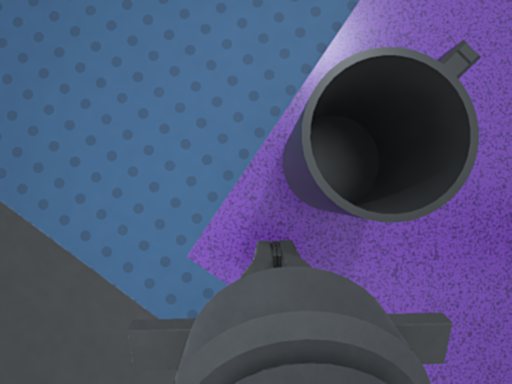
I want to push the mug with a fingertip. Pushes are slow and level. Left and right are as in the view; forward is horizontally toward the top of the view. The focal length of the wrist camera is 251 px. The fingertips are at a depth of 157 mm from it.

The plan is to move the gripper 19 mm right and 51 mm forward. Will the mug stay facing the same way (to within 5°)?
No
